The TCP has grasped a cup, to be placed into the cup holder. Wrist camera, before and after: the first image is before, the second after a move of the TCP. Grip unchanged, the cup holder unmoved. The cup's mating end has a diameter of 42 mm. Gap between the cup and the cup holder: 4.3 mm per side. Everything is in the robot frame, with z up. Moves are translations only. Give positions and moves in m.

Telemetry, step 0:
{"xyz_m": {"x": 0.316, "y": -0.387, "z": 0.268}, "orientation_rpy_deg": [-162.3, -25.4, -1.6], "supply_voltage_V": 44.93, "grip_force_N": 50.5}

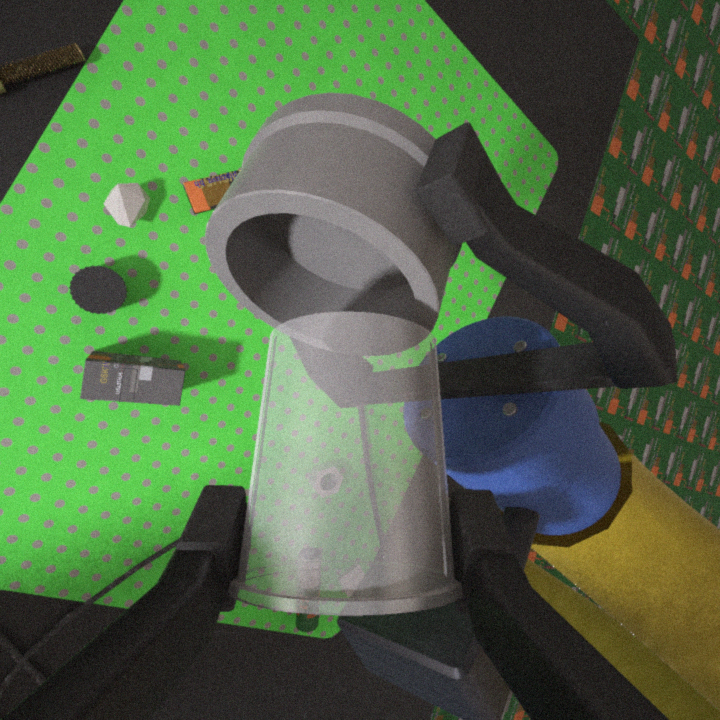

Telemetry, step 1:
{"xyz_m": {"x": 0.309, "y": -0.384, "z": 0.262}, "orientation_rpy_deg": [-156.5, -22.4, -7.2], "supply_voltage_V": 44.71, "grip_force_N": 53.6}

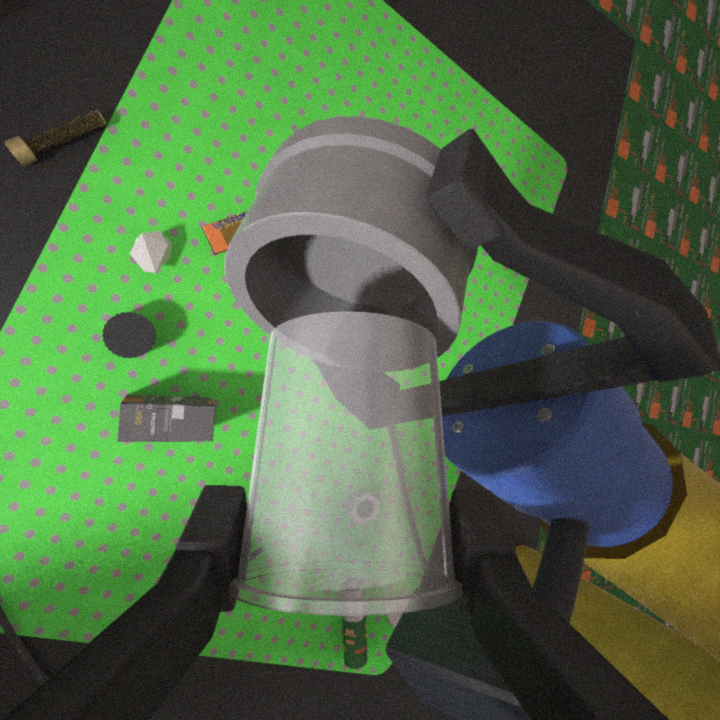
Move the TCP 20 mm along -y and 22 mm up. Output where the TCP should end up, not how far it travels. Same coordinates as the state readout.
{"x": 0.309, "y": -0.404, "z": 0.284}
